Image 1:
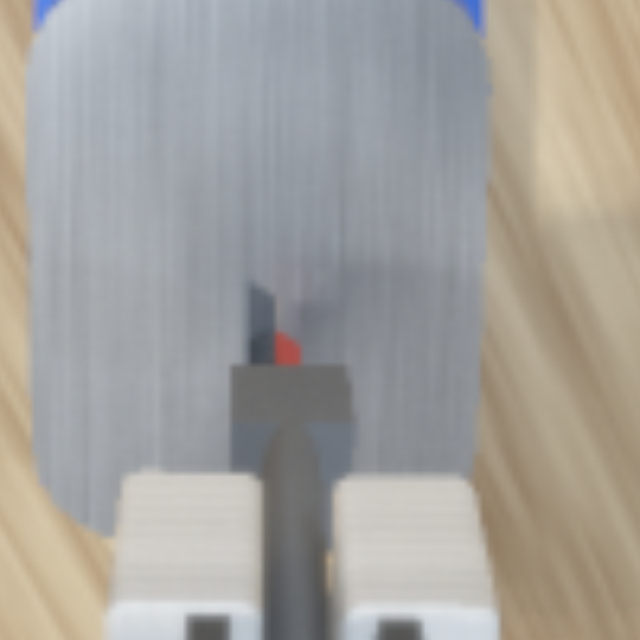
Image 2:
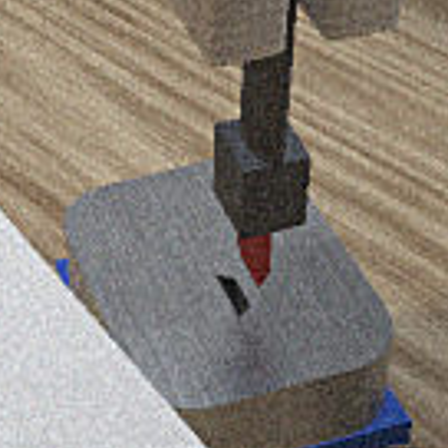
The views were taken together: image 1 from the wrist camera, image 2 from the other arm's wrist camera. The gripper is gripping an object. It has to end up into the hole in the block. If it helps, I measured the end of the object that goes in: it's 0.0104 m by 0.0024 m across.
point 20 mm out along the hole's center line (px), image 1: (259, 399)
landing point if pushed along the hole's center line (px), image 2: (253, 296)
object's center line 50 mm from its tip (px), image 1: (293, 597)
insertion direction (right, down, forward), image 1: [0.03, -0.33, 0.94]
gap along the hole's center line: 5.5 mm
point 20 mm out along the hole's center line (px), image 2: (236, 202)
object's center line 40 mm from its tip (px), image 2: (265, 79)
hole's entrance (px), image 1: (260, 332)
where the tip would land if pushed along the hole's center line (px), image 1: (286, 351)
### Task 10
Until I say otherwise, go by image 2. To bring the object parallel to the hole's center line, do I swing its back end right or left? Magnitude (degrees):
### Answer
left, 1°
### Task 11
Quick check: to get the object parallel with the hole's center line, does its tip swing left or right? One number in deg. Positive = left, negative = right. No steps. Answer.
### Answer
-1
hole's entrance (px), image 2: (235, 292)
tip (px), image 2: (254, 272)
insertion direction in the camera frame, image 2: [0.09, 0.75, 0.66]
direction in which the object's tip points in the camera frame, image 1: [0.02, -0.37, 0.93]
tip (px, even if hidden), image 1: (286, 368)
